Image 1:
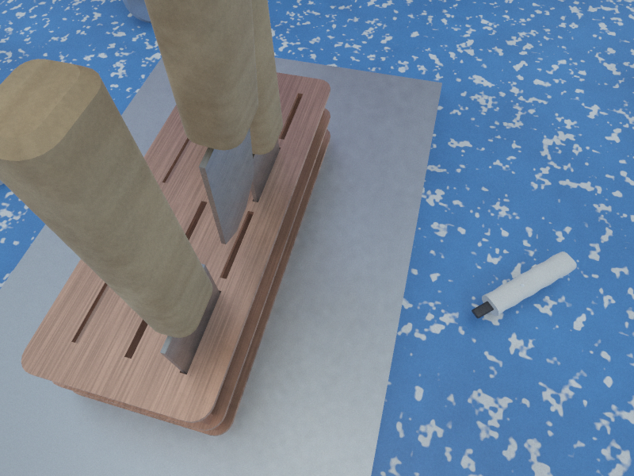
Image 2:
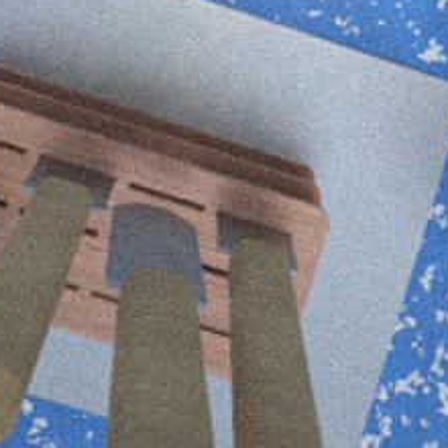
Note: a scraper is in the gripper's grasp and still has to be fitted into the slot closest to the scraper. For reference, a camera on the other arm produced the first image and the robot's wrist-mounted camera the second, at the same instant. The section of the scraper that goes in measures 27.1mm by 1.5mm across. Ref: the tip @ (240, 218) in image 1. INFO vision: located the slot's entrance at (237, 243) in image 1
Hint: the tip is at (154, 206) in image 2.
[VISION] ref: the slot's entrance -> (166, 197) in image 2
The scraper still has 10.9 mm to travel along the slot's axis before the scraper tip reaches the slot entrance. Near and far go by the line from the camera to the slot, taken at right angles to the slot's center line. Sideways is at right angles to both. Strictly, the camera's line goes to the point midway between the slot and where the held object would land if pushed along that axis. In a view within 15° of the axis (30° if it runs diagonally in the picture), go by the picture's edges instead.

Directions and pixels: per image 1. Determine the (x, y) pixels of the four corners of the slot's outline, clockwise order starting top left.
(248, 210), (254, 212), (226, 279), (219, 277)

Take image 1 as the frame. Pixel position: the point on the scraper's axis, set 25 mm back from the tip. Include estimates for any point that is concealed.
(233, 177)

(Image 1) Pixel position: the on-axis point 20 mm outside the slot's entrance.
(226, 211)

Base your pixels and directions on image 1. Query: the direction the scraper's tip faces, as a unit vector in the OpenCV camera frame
[-0.07, 0.43, 0.90]

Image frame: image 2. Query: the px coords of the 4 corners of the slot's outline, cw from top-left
(129, 181), (205, 205), (203, 212), (127, 188)

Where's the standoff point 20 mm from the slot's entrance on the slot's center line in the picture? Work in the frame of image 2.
(161, 232)

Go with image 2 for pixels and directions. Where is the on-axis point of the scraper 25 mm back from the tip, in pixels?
(155, 246)

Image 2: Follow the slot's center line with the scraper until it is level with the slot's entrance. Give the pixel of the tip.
(157, 189)

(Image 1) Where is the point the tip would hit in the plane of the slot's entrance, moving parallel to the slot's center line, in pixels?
(245, 235)

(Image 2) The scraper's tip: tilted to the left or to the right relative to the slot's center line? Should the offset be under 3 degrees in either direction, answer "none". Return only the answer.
Left

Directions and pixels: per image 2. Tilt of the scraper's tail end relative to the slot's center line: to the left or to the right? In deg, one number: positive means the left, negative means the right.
-5

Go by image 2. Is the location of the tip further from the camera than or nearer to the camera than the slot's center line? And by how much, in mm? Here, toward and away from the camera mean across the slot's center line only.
2.4 mm nearer

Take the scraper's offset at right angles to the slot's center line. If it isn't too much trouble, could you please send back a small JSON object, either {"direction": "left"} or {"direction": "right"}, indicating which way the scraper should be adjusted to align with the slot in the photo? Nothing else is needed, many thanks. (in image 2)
{"direction": "right"}

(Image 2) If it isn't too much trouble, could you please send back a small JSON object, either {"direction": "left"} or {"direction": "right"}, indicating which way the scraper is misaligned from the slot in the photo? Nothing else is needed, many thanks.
{"direction": "left"}

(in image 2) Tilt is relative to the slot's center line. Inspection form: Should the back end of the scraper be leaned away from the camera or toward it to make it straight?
The back end should be leaned 6° away from the camera.

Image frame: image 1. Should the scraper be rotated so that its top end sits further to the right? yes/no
no

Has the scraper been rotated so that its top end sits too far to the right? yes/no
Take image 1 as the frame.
yes

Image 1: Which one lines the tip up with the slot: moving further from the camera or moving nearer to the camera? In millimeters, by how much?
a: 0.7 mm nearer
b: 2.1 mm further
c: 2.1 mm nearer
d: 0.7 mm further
c

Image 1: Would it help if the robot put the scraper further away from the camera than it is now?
No

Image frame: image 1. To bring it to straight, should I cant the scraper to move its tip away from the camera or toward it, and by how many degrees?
Tip toward the camera, 7°

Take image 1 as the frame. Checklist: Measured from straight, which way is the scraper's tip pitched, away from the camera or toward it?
The tip is pitched 7° away from the camera.
